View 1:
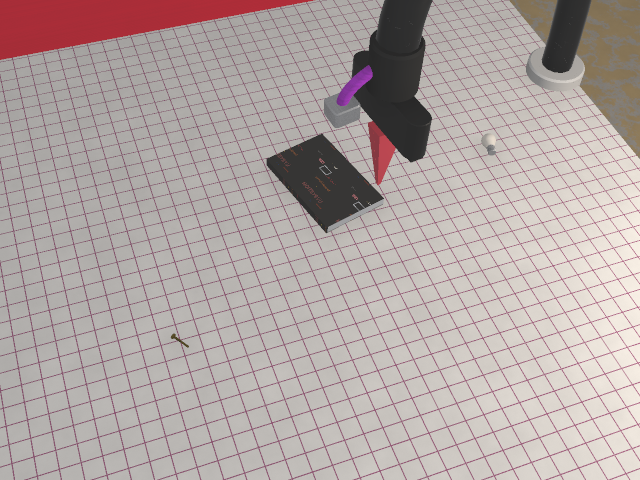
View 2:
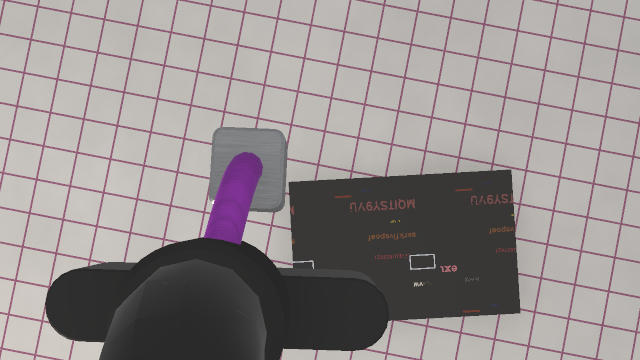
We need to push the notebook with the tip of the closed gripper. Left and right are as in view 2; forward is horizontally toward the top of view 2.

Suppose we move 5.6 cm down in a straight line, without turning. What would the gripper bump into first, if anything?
Nothing
